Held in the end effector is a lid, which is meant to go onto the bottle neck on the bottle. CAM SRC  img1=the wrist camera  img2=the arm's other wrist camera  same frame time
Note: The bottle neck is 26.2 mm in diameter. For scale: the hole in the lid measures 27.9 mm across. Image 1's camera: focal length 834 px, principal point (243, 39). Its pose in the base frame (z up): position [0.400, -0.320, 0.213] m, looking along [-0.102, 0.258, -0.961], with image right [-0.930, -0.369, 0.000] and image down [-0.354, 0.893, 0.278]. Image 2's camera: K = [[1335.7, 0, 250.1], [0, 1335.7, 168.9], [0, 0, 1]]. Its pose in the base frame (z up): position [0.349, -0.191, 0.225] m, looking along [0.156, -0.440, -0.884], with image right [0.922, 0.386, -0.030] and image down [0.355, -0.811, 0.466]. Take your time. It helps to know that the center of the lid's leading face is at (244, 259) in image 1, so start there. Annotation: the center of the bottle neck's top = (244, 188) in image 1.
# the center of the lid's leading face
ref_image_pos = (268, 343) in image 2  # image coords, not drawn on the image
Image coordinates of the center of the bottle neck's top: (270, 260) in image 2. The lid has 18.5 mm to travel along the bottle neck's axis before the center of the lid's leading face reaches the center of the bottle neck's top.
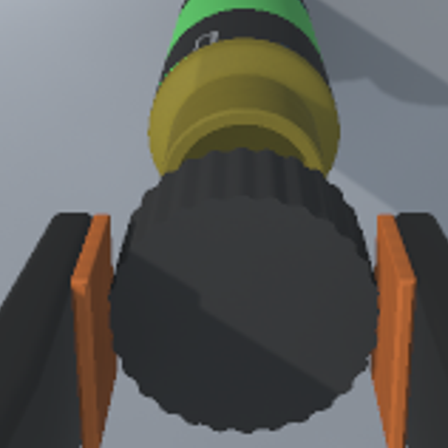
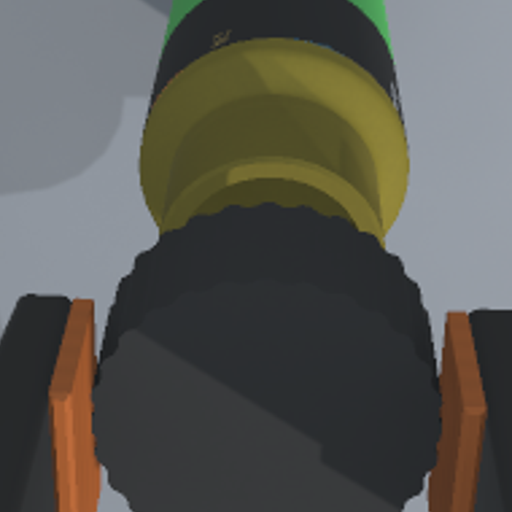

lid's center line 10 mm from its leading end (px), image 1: (244, 302)
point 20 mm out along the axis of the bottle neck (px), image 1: (244, 255)
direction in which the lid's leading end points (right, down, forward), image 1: [0.00, -0.28, 0.96]
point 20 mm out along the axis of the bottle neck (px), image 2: (267, 364)
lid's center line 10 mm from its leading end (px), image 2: (266, 404)
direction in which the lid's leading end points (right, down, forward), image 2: [0.03, -0.47, 0.88]
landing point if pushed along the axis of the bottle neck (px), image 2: (271, 248)
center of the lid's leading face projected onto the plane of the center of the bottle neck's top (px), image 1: (244, 196)

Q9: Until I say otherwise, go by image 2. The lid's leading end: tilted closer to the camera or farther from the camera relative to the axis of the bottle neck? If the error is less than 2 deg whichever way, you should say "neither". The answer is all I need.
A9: neither

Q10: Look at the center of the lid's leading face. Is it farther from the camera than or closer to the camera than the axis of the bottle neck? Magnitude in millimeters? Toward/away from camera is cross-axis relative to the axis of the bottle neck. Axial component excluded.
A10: closer, 1 mm
